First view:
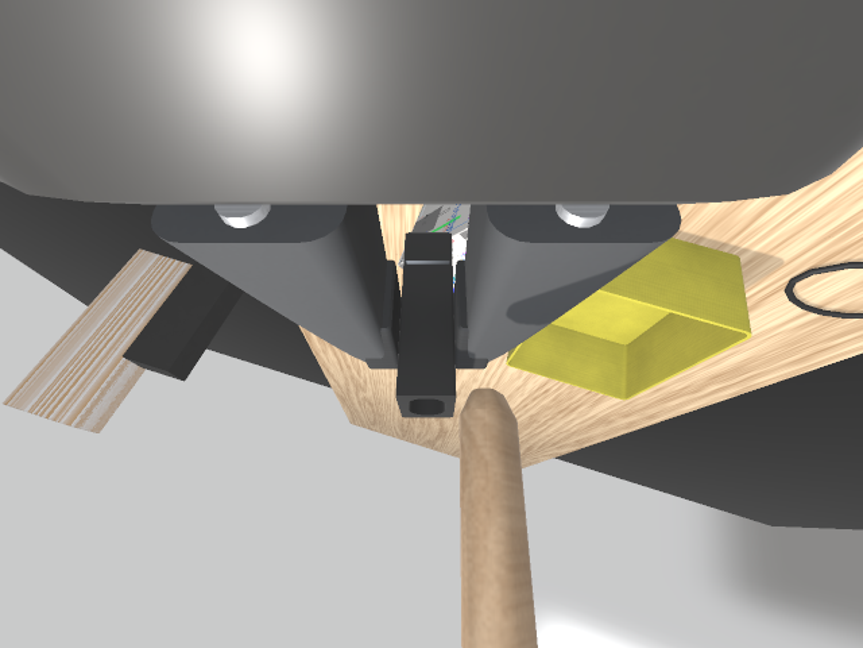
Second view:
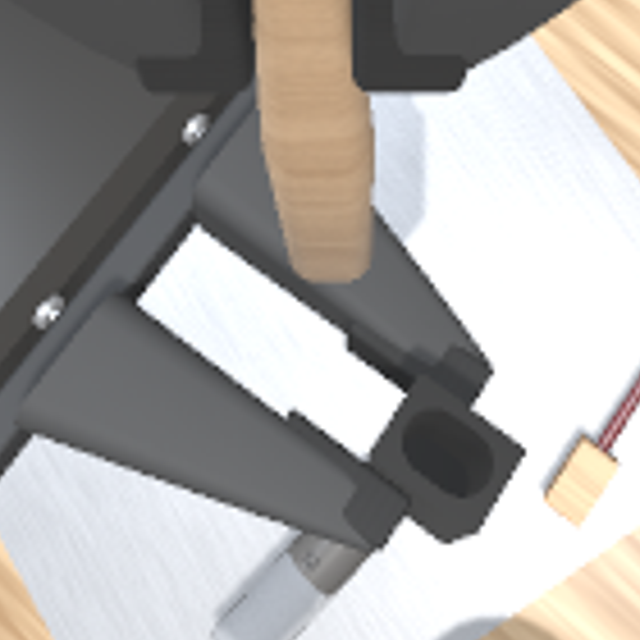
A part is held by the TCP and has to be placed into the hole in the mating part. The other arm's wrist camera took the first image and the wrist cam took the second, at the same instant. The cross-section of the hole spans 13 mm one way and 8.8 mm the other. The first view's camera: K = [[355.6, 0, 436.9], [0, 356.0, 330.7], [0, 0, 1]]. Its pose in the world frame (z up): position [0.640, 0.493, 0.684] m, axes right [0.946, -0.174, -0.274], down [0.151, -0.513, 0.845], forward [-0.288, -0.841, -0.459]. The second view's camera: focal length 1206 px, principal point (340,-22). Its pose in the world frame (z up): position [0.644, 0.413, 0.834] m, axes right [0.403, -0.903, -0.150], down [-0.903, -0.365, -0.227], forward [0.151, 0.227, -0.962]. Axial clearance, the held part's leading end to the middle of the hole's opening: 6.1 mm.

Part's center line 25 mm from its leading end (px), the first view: (497,582)
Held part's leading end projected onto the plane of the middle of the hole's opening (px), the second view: (331,271)
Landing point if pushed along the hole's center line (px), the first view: (485,360)
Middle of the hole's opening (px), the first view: (426,407)
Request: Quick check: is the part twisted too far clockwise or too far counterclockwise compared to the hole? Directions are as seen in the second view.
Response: counterclockwise
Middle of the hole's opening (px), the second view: (447,452)
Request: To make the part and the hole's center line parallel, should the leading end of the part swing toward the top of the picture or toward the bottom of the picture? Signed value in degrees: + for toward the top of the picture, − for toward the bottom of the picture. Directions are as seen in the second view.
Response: -1
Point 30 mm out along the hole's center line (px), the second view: (469,426)
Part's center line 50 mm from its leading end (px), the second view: (319,149)
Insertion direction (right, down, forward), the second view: [0.00, 0.45, 0.89]
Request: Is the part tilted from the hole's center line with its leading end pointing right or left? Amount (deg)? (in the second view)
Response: Right, 1°
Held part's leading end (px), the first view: (487,394)
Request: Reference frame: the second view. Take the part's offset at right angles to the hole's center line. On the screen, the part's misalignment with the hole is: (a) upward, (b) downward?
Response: (a) upward
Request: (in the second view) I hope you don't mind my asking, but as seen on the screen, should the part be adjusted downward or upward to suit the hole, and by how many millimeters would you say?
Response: Downward, 24 mm
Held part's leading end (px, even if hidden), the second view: (331,261)
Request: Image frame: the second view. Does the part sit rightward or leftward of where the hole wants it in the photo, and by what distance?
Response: Leftward, 16 mm
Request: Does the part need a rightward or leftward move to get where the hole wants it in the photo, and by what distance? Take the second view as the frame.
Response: Rightward, 16 mm
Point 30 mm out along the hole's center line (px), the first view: (424,557)
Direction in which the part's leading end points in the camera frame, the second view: [0.02, 0.44, 0.90]
